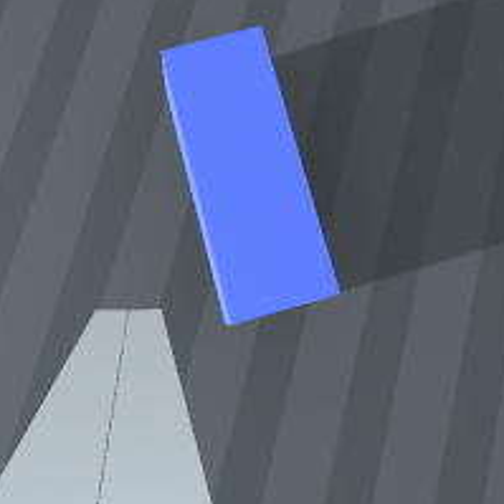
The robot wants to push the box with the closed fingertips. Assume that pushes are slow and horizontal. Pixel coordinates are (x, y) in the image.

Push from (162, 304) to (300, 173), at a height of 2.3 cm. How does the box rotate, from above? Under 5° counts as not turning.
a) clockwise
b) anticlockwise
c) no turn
b
